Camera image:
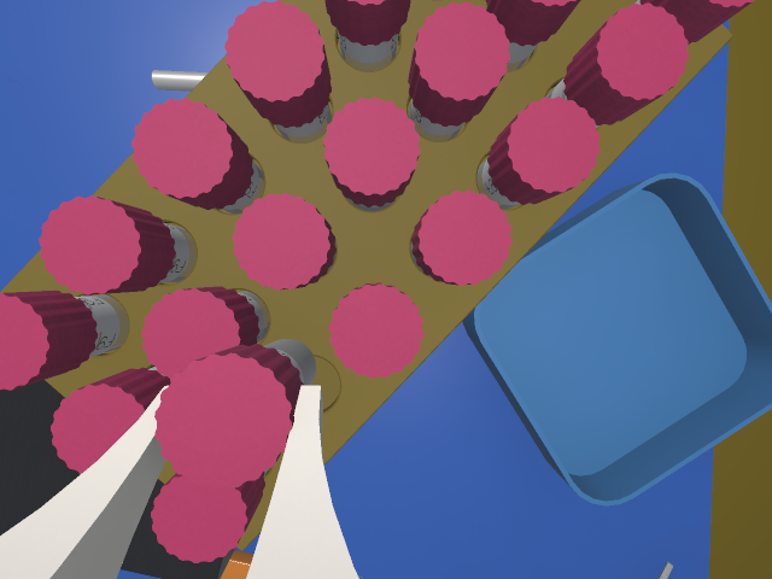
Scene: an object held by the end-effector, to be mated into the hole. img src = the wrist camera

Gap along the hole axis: 1.6 mm
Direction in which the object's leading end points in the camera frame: [-0.07, 0.04, 1.00]
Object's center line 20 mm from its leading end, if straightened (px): (264,392)
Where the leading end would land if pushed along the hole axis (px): (288,365)
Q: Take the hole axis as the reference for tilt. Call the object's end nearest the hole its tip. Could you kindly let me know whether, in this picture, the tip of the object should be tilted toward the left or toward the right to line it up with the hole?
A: The tip should be tilted toward the right.
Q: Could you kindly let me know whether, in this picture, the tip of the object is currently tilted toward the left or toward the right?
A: The tip is tilted toward the left.
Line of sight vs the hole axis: 20 degrees
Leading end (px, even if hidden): (287,367)
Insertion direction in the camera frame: [-0.04, -0.04, 1.00]
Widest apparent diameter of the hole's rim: 62 px
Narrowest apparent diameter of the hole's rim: 60 px
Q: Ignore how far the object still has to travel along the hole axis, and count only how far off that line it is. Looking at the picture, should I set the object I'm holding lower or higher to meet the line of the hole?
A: lower
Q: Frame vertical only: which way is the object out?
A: Toward the top
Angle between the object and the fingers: 37 degrees
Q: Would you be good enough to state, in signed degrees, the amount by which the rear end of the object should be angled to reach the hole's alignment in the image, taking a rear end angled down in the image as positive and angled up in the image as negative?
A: +5°
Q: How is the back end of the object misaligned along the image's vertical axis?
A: Tilted up
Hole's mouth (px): (309,386)
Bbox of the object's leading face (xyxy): [261, 341, 313, 393]
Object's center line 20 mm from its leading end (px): (267,384)
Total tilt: 5 degrees
